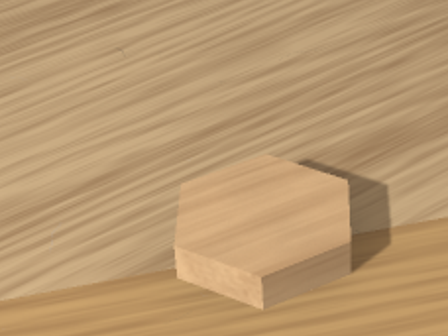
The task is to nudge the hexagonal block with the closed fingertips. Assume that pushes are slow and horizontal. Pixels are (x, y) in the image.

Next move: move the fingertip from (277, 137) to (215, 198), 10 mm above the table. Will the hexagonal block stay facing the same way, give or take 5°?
No.
